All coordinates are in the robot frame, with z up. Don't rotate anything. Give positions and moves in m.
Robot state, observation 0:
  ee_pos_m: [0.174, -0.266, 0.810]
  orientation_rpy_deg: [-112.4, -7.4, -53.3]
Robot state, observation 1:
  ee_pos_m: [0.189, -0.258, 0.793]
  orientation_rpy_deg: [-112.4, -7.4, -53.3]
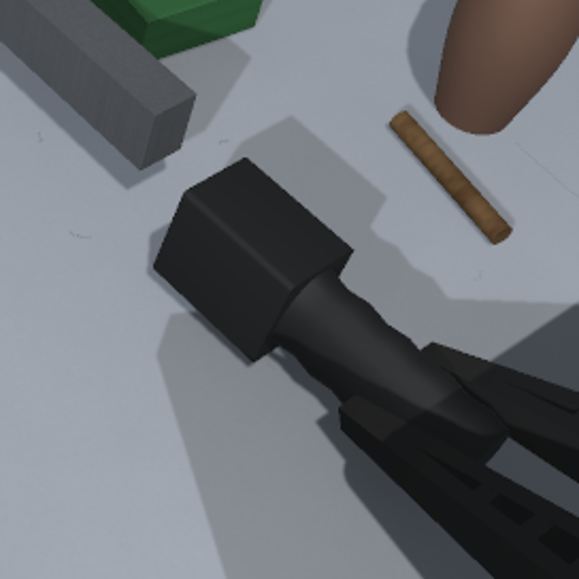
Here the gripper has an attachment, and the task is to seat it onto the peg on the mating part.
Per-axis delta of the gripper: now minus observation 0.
[0.015, 0.008, -0.017]
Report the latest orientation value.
[-112.4, -7.4, -53.3]
